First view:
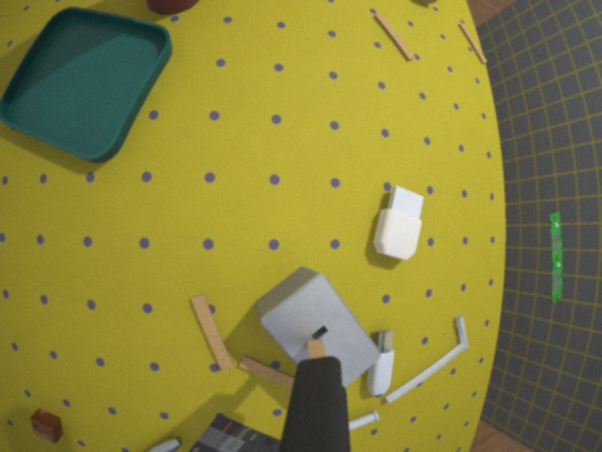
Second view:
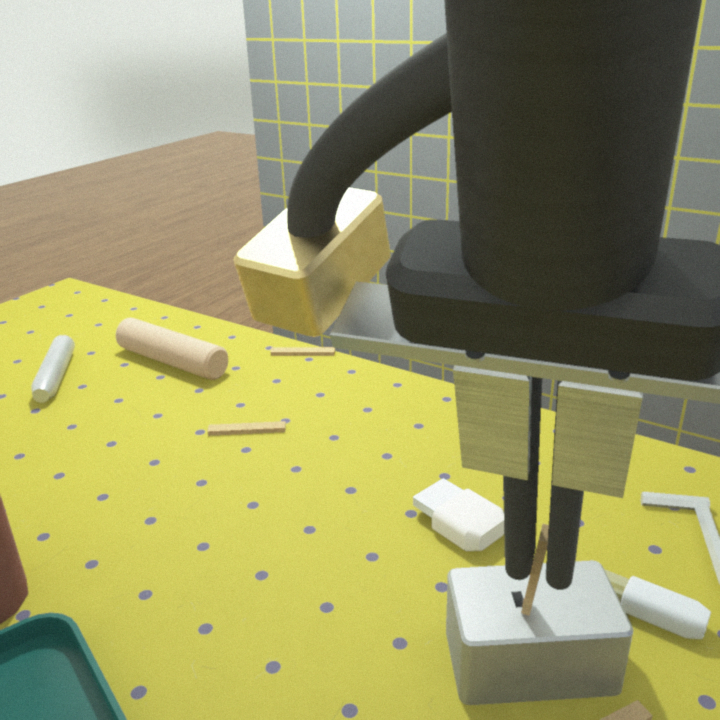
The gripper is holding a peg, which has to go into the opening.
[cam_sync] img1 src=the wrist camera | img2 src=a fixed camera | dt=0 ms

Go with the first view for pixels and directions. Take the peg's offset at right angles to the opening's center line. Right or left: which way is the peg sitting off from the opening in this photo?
left
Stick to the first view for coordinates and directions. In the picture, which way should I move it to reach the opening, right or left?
right
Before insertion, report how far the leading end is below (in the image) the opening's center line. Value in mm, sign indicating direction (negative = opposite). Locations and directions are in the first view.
4.6
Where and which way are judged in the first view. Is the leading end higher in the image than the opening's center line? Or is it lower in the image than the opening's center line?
lower
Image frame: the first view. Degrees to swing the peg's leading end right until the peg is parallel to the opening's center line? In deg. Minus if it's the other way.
-12.1
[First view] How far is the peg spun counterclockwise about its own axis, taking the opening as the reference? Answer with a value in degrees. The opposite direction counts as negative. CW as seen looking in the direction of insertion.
-23.8
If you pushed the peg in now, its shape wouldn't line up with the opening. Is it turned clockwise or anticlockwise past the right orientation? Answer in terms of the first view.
It's turned clockwise past it.
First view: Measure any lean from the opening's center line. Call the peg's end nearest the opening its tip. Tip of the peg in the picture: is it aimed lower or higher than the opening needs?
higher
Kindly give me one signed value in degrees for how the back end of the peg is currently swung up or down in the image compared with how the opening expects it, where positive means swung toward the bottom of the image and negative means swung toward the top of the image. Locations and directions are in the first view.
+8.3°
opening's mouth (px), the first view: (319, 333)
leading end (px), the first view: (315, 342)
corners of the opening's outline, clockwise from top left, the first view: (310, 335), (323, 325), (328, 330), (315, 341)
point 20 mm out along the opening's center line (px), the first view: (333, 347)
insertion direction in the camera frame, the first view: [-0.28, 0.03, 0.96]
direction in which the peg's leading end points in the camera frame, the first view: [-0.07, -0.12, 0.99]
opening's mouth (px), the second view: (518, 599)
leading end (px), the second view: (527, 606)
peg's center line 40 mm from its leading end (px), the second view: (541, 548)
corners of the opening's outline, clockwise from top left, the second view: (510, 591), (521, 591), (526, 607), (515, 607)
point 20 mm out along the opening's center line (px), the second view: (522, 561)
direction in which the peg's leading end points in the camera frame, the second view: [0.02, 0.74, 0.67]
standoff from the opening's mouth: 1.2 mm
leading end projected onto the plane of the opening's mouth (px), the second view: (526, 608)
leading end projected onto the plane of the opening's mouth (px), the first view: (314, 341)
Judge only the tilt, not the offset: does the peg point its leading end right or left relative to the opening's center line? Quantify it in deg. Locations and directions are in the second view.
left, 4.2°
